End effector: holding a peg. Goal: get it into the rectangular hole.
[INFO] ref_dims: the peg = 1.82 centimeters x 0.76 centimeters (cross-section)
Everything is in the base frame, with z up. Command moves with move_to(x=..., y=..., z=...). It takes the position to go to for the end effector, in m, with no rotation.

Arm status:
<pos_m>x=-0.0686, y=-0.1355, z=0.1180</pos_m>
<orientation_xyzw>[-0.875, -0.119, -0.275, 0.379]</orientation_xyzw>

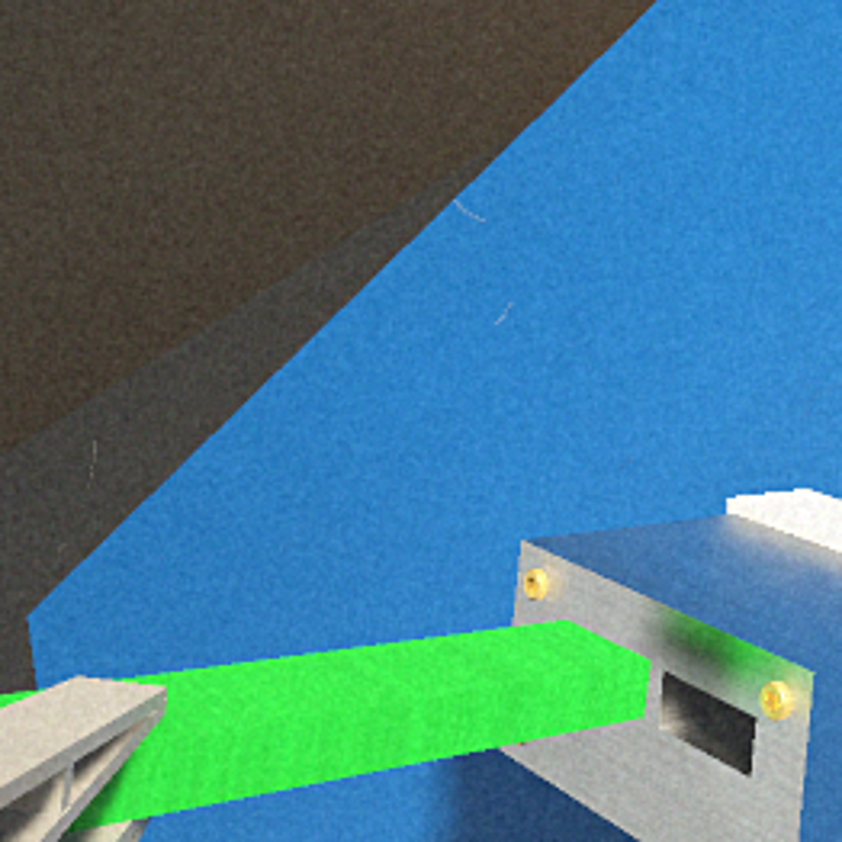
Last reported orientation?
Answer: [-0.875, -0.119, -0.275, 0.379]
